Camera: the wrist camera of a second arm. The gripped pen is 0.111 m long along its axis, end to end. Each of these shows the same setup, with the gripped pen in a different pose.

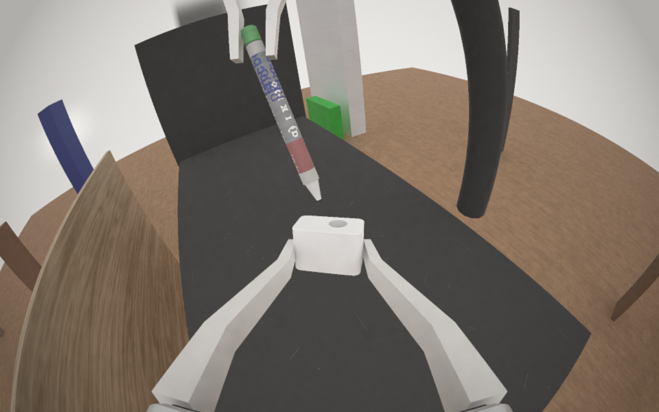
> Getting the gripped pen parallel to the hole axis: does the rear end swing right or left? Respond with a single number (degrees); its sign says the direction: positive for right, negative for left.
20.5
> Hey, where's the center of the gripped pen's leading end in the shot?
(321, 205)
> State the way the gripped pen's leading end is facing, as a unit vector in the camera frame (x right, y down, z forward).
[0.36, 0.88, 0.32]

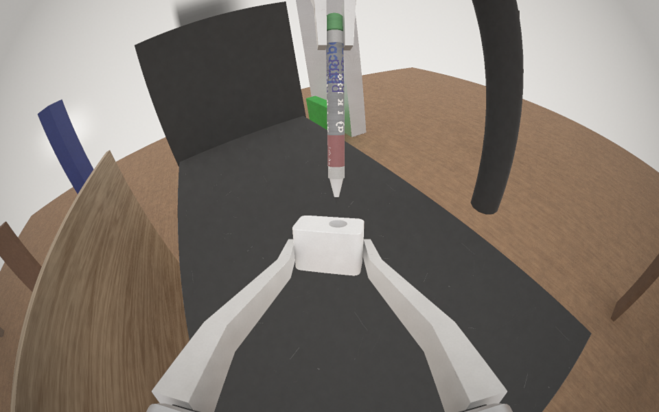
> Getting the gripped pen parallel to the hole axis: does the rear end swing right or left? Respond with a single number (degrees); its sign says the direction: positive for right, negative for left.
0.1
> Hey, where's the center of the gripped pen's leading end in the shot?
(336, 202)
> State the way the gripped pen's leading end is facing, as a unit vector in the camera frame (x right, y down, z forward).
[0.01, 0.94, 0.33]

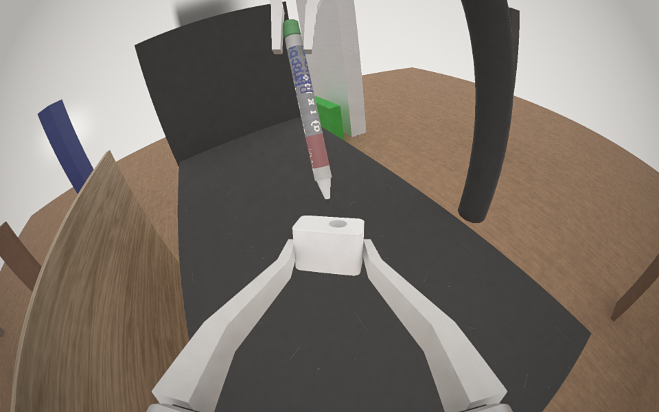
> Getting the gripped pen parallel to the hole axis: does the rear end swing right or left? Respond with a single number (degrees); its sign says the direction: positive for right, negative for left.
11.0
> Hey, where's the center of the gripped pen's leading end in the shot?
(328, 204)
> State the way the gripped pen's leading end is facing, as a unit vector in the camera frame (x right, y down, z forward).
[0.20, 0.95, 0.23]

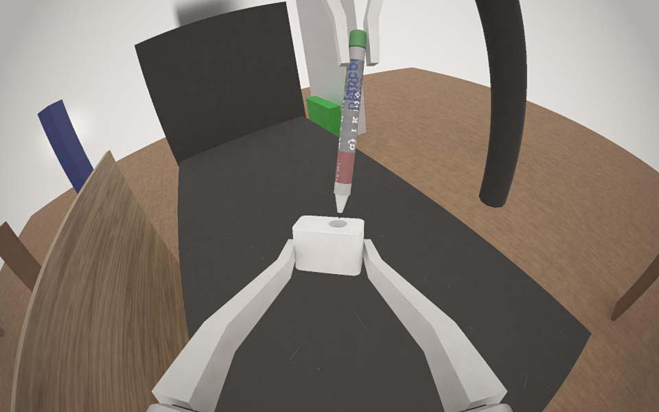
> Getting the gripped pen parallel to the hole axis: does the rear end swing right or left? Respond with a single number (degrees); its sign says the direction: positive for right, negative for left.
-6.2
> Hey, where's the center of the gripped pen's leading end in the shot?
(339, 218)
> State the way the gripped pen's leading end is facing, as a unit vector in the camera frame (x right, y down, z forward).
[-0.09, 0.95, 0.31]

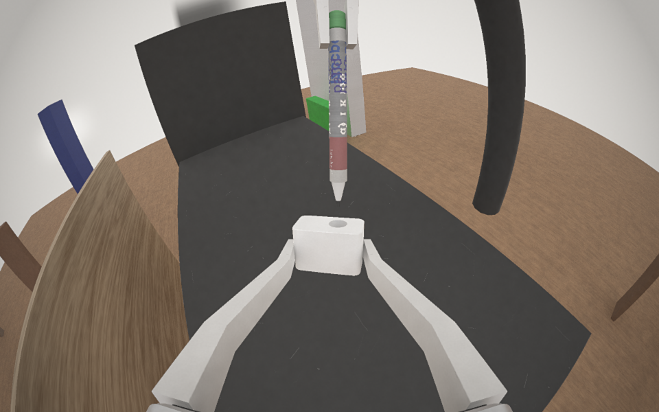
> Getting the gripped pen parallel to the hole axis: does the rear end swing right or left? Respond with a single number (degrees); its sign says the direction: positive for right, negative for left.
-0.2
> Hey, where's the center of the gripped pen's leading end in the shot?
(338, 206)
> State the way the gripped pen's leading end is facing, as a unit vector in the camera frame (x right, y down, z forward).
[0.01, 0.94, 0.34]
